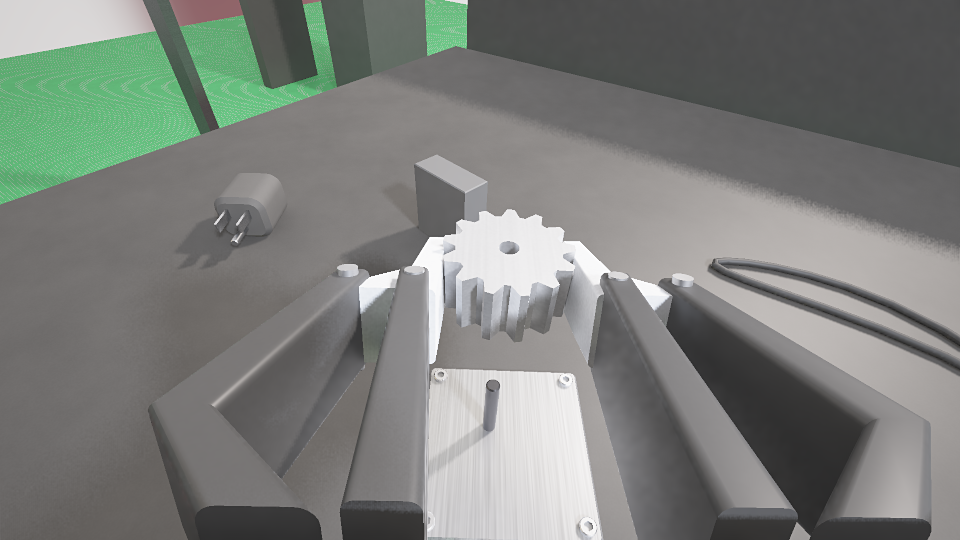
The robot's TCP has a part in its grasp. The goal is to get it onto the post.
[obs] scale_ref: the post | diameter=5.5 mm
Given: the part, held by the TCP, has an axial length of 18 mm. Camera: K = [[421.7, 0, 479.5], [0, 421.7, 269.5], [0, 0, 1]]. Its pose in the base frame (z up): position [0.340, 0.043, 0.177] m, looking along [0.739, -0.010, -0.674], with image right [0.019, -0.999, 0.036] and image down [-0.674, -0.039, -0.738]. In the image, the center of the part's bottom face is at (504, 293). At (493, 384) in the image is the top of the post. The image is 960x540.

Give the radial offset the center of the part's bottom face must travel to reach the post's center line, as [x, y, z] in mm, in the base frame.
[0.0, 0.5, 0.0]
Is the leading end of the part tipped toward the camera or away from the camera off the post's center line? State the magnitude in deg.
0 deg
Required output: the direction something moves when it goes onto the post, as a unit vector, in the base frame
[0.00, 0.00, -1.00]
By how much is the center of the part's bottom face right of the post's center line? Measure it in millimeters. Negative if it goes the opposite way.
0.5
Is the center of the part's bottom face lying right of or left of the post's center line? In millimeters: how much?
0.5 mm right
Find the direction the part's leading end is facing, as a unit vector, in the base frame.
[0.00, 0.00, -1.00]
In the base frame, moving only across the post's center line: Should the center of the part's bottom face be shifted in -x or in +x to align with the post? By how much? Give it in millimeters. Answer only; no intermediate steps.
0.0 mm
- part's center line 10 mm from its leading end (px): (506, 269)
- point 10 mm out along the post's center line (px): (494, 369)
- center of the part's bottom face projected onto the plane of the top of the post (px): (494, 384)
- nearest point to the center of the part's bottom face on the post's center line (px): (502, 293)
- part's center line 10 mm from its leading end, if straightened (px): (506, 269)
